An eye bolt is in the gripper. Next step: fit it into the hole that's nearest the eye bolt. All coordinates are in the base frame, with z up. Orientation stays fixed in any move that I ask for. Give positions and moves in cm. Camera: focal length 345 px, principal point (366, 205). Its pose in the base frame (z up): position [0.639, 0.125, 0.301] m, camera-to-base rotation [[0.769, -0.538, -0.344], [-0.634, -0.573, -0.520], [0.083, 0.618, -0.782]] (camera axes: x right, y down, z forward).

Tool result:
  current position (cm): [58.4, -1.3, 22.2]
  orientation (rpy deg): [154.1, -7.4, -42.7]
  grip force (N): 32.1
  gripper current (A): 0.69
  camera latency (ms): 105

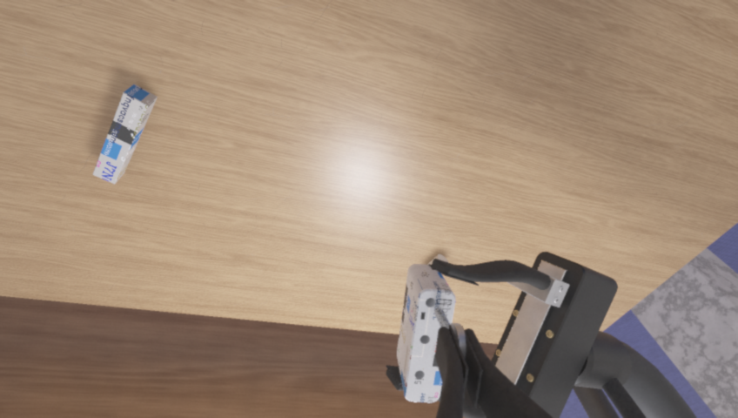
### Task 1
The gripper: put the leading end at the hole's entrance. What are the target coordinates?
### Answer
[58.4, -0.7, 21.9]
